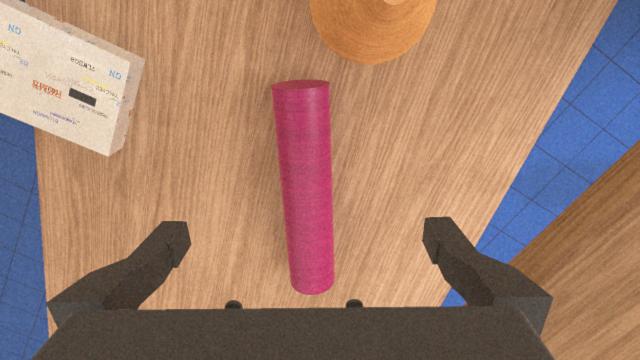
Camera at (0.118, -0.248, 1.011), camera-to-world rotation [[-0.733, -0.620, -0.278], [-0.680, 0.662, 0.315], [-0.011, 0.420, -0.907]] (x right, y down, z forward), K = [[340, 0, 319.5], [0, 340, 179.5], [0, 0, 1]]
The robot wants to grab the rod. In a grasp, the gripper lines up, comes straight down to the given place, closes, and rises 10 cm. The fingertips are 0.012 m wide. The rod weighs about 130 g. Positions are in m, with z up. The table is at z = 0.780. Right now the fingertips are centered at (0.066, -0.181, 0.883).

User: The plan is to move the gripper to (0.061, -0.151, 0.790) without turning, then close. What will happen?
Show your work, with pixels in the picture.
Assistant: Open fingertips: (218, 191) and (361, 188)
Their height above the table: 0.010 m
Way in: clear.
The fingers overlap it by 0.026 m from their tips.
Width at the pads: 0.035 m
Once gripped, the pads press on it head-on.
Weight: about 130 g
Center of mass: (307, 194), 0.001 m horizontally from the middle of where it's gripped
The pads can hold that.
Answer: It's held firmly, and lifts cleanly.
